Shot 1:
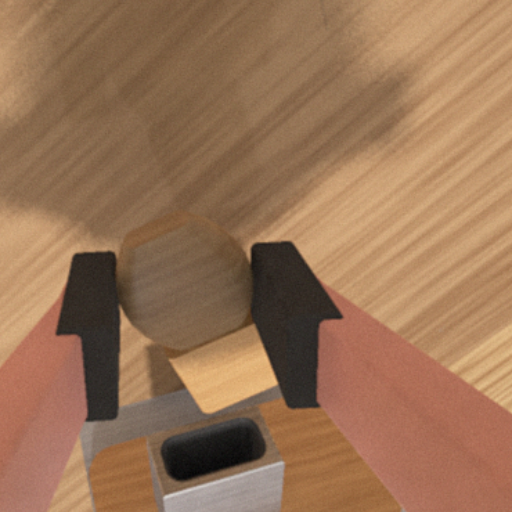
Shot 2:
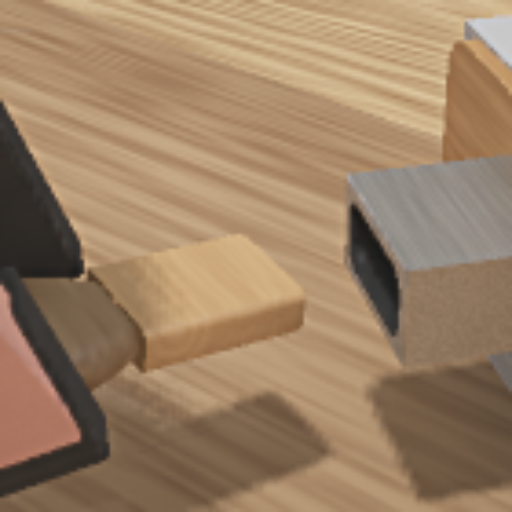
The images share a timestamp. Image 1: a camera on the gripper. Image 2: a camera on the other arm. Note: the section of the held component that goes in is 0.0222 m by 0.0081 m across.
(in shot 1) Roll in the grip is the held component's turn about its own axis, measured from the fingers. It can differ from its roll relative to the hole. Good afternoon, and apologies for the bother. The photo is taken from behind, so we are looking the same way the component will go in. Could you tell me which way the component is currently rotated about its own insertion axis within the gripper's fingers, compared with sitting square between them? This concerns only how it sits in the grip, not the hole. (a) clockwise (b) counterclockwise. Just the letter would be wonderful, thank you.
b
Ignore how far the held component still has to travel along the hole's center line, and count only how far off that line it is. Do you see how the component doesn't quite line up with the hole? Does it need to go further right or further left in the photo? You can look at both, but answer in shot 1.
It needs to go further left.
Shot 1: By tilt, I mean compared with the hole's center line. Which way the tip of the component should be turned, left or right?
It should be turned to the left.
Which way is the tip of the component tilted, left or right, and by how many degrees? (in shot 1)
Right, 14 degrees
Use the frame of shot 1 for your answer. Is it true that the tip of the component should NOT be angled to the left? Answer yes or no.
no
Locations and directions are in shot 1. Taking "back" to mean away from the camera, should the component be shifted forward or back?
forward
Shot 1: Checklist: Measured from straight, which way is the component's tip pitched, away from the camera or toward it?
The tip is pitched 10° away from the camera.
